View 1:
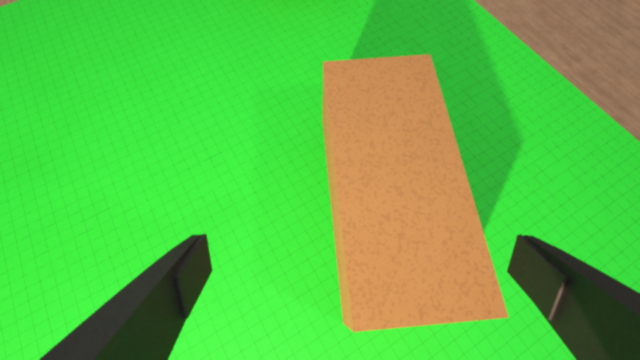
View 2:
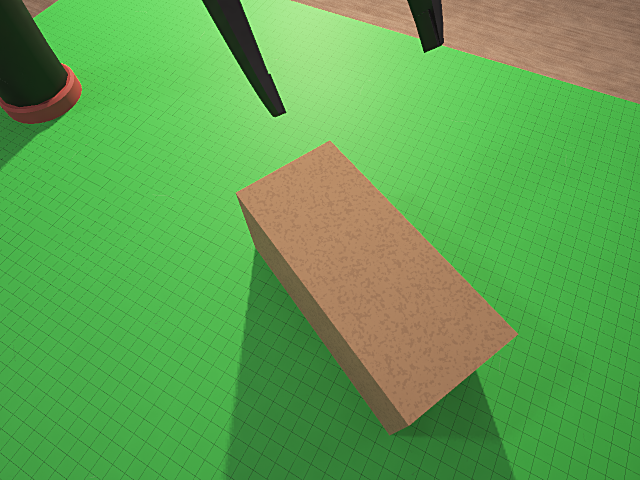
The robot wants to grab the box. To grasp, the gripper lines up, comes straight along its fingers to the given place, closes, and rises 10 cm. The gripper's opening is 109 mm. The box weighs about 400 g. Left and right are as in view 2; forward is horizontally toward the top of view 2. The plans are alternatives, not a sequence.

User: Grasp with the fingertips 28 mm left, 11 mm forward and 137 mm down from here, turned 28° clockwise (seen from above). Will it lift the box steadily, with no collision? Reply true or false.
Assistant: false

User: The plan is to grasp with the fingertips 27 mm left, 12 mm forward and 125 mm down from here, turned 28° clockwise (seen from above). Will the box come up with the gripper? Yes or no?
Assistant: No

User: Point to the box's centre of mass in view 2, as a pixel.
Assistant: [358, 281]

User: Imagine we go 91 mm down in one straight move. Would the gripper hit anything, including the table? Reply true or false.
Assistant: true

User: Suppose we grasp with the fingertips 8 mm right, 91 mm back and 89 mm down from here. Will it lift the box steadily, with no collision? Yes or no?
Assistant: Yes

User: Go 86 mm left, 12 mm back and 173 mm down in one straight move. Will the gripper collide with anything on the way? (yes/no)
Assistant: yes

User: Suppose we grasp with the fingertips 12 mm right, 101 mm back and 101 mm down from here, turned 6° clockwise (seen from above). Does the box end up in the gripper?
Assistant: Yes.

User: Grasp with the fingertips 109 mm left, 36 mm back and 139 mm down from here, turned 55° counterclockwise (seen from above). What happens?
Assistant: The fingers miss it, and close on air.

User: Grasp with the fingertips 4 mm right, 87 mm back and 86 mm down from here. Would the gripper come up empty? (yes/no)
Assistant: no

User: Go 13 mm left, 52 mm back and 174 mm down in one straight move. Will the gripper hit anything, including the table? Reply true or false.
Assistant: true
